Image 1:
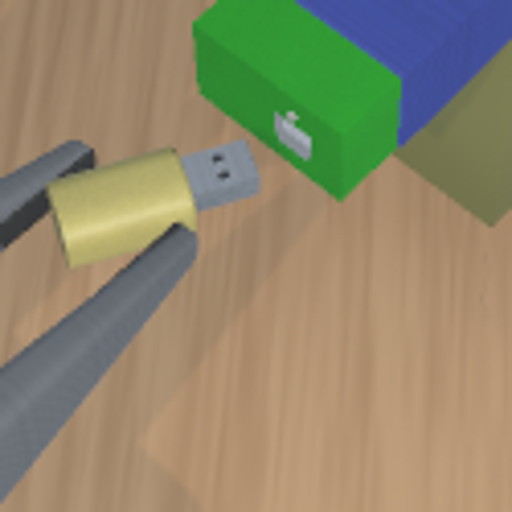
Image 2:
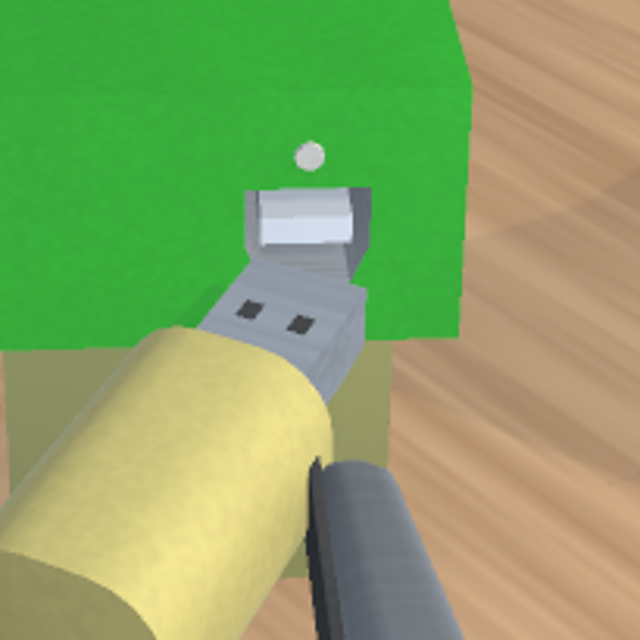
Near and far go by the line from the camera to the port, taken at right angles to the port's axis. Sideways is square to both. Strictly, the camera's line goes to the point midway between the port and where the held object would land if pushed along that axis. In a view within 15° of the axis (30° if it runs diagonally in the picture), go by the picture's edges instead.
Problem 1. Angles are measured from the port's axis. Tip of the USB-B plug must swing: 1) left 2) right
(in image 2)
1
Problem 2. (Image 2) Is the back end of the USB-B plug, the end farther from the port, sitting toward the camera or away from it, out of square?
Toward the camera
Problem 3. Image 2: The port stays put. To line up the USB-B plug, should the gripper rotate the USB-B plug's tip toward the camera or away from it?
Rotate the tip 6.1° toward the camera.
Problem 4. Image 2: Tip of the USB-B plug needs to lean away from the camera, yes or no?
No
